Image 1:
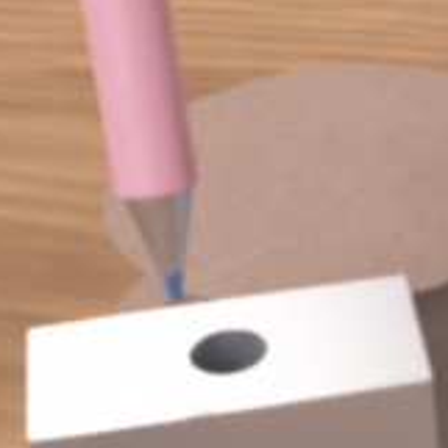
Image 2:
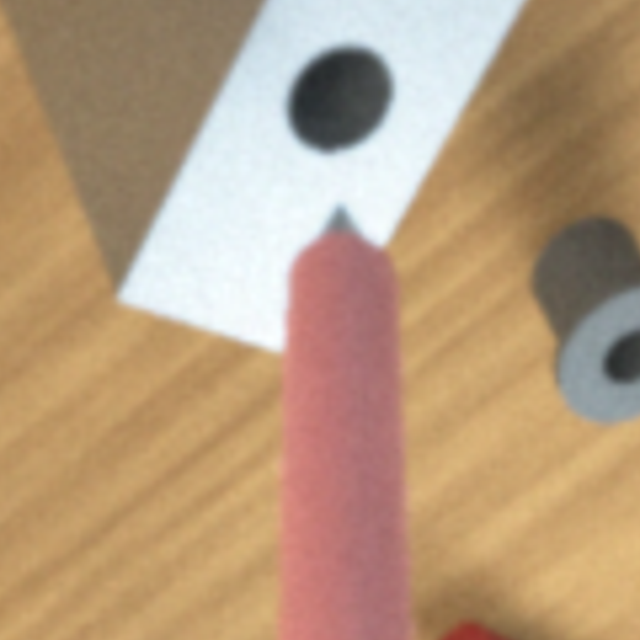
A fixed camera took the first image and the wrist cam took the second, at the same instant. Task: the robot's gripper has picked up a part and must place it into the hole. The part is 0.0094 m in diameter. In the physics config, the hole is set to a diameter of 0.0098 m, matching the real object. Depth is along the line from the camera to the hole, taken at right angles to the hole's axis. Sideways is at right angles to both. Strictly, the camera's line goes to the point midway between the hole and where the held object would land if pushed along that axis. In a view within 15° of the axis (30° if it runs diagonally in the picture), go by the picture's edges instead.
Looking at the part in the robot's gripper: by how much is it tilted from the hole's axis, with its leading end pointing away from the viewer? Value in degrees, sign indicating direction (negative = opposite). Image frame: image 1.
-19

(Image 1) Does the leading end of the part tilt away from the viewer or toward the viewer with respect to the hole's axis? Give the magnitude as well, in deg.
19 deg toward

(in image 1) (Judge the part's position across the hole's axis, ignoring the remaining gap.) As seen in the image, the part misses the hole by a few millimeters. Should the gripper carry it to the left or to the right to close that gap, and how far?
To the right, 5 mm

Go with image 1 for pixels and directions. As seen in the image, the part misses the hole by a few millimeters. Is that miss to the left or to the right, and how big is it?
To the left, 5 mm
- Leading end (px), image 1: [176, 300]
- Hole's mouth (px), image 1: [228, 351]
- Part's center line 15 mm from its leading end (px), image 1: [154, 172]
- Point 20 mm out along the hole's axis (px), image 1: [204, 207]
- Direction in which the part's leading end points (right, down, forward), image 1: [0.13, 0.93, 0.34]
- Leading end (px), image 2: [340, 208]
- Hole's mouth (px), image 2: [340, 100]
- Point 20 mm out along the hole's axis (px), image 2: [412, 245]
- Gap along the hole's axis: 8 mm
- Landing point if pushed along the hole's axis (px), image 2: [312, 150]
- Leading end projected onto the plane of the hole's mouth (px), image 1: [186, 357]

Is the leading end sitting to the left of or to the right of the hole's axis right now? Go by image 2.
Left
